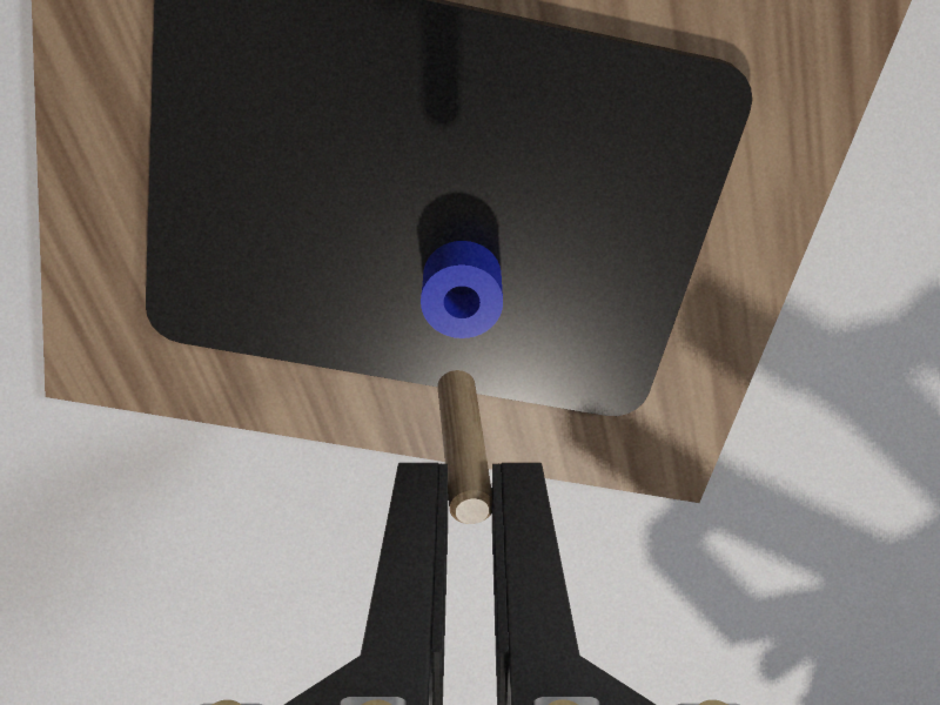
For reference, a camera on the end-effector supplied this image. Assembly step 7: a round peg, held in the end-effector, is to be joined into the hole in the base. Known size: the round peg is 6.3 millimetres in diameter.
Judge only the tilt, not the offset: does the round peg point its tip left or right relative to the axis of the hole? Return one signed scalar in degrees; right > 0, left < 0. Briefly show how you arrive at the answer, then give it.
Tip at (455, 383)
30 mm back along its center line: (471, 506)
If it were straight, that would be at (453, 499)
The difference has a component of 18.7 px right
At about 7.21 px/mm, that's 18.7 / 7.21 = 2.6 mm
Its tail end leans asin(2.6 / 30) = 5° that way, so its tip points left
=> -5

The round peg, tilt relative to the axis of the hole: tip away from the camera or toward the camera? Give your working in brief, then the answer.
If it were straight, the round peg would be seen about 33° from end-on
It's seen about 35° from end-on
Its tail end leans 35 - 33 = 2° away from the camera, so its tip points toward the camera
=> toward

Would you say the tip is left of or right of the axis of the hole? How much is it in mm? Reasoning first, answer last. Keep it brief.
Tip at (455, 383), hole at (461, 302)
Gap along the axis ≈ 26.0 mm
Pushed straight in, it lands at (457, 309)
Its miss has a component of 4.1 px left
Scale that way ≈ 5.28 px/mm
Offset = 4.1 / 5.28 = 0.8 mm
=> left, 0.8 mm

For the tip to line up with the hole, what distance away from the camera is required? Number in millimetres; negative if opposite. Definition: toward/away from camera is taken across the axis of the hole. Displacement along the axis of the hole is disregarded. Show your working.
Tip at (455, 383), hole at (461, 302)
Gap along the axis ≈ 26.0 mm
Pushed straight in, it lands at (457, 309)
Its miss has a component of 7.1 px away from the camera
Scale that way ≈ 4.68 px/mm
Offset = 7.1 / 4.68 = 1.5 mm
=> -1.5
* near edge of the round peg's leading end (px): (456, 371)
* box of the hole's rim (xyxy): [443, 286, 480, 318]
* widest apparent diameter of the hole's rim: 37 px
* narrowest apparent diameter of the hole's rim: 32 px
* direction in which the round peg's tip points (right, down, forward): [-0.09, -0.54, 0.84]
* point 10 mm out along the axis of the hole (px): (461, 328)
